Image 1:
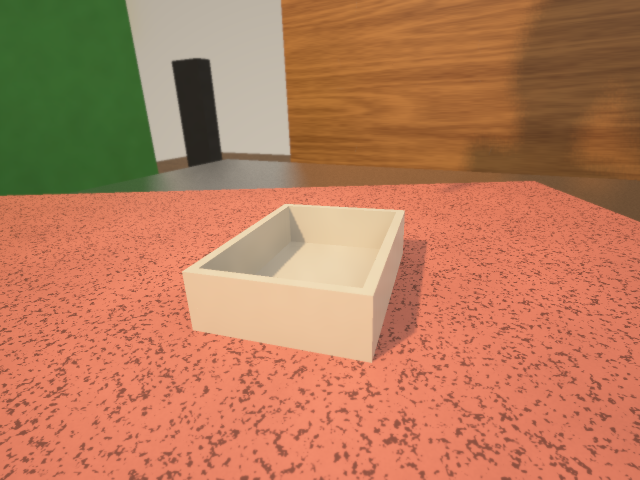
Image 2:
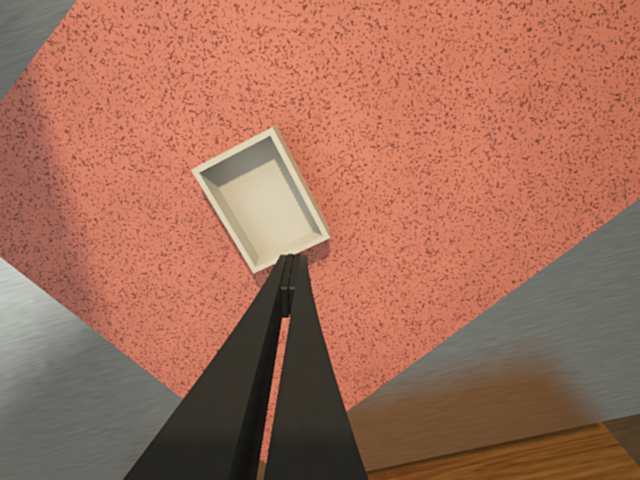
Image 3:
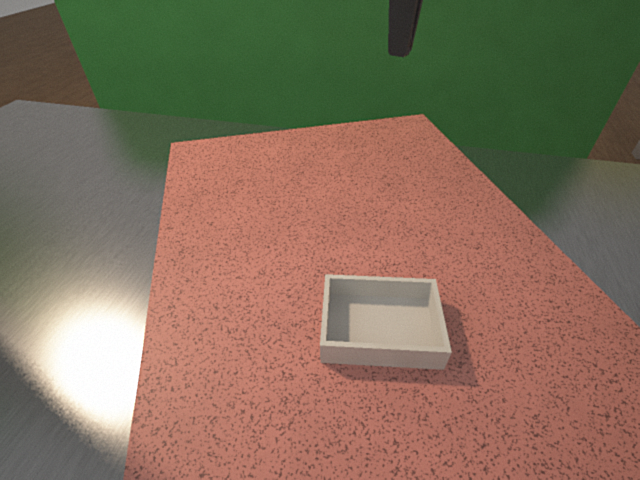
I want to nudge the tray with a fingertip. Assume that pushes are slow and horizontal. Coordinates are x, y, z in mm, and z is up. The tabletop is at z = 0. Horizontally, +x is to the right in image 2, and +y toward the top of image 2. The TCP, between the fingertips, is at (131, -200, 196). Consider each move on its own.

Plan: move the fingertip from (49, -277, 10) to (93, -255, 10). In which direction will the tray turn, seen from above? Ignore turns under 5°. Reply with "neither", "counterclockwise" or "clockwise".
counterclockwise

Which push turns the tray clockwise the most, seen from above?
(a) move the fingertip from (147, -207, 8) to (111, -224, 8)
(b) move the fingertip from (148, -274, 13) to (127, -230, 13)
(a)

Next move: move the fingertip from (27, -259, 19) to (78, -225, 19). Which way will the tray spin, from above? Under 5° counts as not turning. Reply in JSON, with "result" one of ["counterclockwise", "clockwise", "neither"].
{"result": "clockwise"}

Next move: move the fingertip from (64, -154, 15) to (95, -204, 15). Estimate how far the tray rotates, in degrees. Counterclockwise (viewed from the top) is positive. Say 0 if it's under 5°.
-12

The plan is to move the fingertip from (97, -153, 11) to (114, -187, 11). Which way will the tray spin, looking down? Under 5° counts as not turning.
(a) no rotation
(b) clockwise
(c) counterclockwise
b
